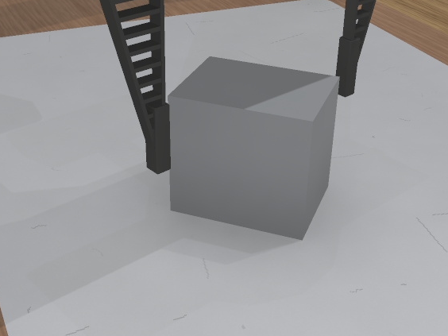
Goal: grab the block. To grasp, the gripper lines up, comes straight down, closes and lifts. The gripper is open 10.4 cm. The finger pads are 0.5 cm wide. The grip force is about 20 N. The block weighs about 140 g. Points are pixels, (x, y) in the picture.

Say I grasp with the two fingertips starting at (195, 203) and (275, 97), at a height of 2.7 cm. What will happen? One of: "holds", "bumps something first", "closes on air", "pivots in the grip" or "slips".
holds
